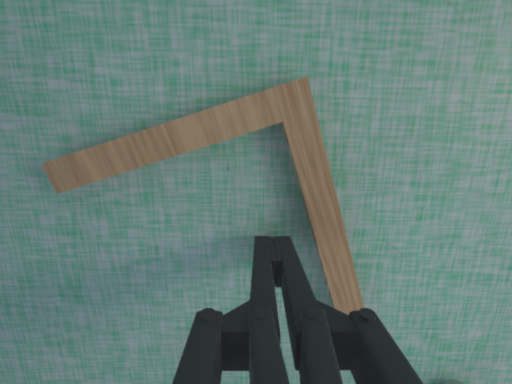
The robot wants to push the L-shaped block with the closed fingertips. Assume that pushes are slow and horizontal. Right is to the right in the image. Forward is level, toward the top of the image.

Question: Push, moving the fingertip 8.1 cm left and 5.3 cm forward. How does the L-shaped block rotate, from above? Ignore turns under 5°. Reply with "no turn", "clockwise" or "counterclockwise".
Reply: clockwise

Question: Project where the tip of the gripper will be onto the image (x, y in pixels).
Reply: [90, 139]

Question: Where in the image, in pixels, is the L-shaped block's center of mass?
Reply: [257, 188]

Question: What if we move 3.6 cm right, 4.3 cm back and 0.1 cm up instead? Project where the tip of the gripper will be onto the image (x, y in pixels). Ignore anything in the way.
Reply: [338, 322]
